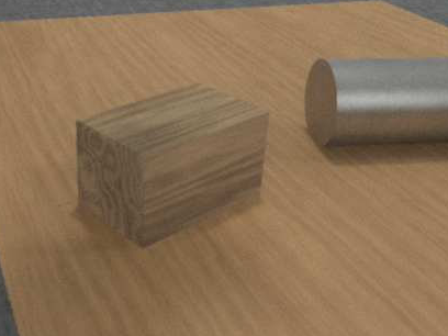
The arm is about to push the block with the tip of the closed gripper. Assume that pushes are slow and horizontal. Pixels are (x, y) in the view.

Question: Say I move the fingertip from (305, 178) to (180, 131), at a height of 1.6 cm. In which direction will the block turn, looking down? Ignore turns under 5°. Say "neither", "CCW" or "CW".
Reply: CCW
